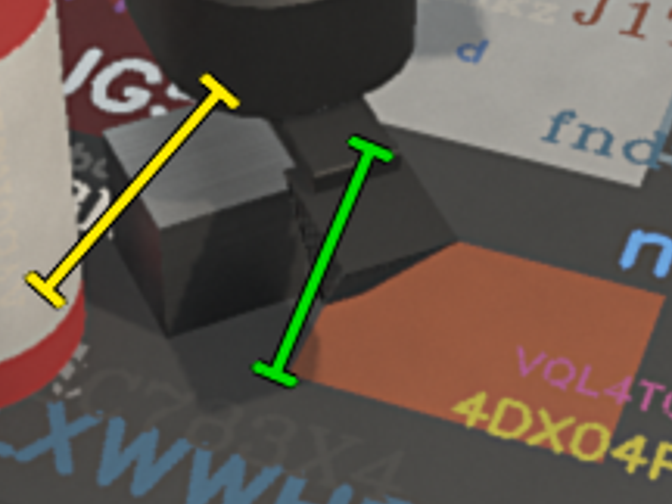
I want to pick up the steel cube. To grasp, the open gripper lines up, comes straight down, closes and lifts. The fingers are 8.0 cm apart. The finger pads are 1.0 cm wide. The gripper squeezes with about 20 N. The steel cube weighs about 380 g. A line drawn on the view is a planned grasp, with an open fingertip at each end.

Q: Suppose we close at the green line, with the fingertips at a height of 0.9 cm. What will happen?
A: It slips out as the fingers close.
